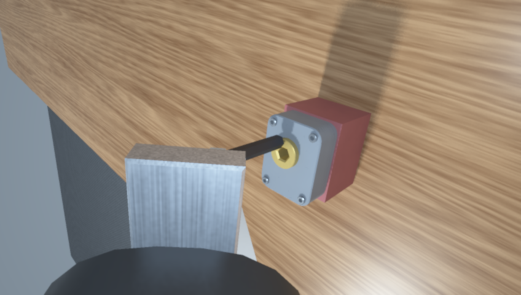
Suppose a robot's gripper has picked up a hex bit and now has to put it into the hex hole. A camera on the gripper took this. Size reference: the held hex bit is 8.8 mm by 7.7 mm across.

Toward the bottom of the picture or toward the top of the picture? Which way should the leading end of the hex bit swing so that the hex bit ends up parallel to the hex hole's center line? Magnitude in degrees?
1° up
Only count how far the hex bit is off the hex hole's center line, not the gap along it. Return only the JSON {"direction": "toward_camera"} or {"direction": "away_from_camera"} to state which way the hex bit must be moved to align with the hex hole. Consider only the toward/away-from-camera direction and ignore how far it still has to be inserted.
{"direction": "away_from_camera"}
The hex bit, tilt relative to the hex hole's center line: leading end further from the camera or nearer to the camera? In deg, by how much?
0°
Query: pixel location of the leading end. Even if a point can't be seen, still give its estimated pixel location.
(279,141)
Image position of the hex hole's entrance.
(282,154)
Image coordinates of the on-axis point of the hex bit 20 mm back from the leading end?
(257,148)
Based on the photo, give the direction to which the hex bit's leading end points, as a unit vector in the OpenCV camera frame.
[0.68, -0.23, 0.70]
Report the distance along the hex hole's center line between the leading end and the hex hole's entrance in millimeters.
2 mm
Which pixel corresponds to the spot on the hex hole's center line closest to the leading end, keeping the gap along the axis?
(281,154)
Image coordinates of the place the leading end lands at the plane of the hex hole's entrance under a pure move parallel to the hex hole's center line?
(280,140)
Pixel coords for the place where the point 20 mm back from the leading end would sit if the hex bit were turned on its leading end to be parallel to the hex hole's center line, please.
(257,148)
